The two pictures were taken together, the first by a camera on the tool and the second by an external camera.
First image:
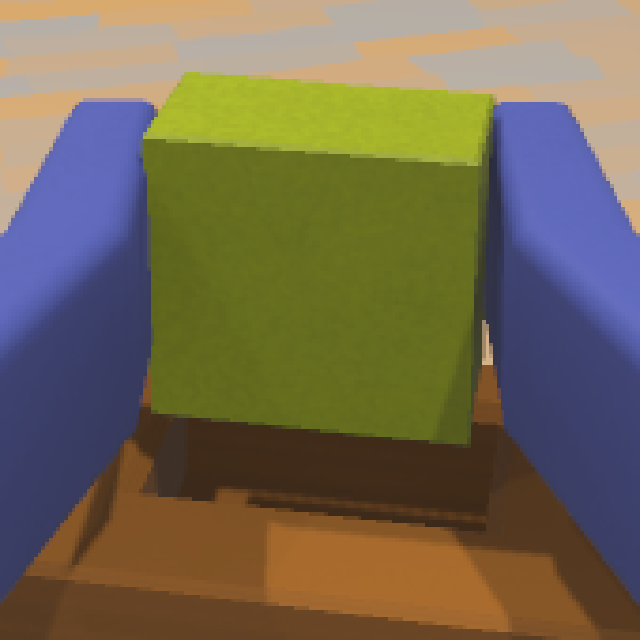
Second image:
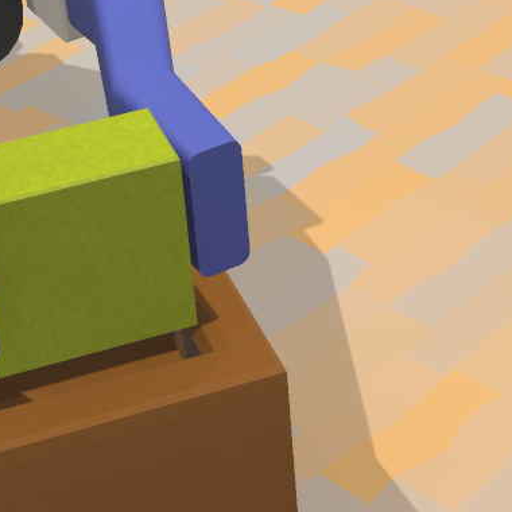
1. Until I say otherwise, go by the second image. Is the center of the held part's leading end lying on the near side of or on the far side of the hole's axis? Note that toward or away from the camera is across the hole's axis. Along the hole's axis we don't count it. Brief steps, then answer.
The second image: leading end at [85, 323], hole at [80, 342]
The first image: leading end at [321, 388], hole at [325, 446]
Let g be the gap along the axis, d the offset away from the second image's camera, and s the offset to the right in the second image
s ≈ 1.0 mm
In the second image it looks 2.2 mm out along the axis: 0.79 g + 0.62 d = 2.2
In the first image it looks 4.6 mm out along the axis: 0.81 g - 0.55 d + 0.19 s = 4.6
Solving: g = 4.2 mm, d = -1.8 mm
Answer: near side

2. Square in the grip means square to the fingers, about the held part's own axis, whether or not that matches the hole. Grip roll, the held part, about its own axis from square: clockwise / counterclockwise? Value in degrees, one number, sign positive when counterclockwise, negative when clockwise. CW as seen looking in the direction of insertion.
-10

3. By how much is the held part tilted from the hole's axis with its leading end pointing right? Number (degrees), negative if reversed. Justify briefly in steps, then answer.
Leading end at [85, 323]
20 mm back along its center line: [65, 191]
If it were straight, that would be at [64, 191]
The difference has a component of 0.5 px right
At about 8.38 px/mm, that's 0.5 / 8.38 = 0.1 mm
Its tail end leans asin(0.1 / 20) = 0° that way
Answer: 0

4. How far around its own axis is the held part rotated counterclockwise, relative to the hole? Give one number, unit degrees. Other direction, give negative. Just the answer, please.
0
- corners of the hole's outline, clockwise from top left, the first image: [184, 379], [500, 411], [484, 521], [137, 482]
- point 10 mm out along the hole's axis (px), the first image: [326, 341]
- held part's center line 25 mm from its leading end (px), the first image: [323, 113]
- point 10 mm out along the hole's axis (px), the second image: [70, 279]
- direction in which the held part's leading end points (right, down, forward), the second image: [0.10, 0.85, 0.51]
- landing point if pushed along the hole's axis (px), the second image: [89, 349]
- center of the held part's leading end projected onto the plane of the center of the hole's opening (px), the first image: [321, 431]

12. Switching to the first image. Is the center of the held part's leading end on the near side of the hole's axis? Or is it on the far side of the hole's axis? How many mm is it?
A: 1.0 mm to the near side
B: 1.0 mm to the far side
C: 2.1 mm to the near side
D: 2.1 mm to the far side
D

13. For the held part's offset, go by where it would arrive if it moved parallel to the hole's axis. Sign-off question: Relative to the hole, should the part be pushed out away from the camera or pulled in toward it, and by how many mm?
In toward the camera, 2.1 mm
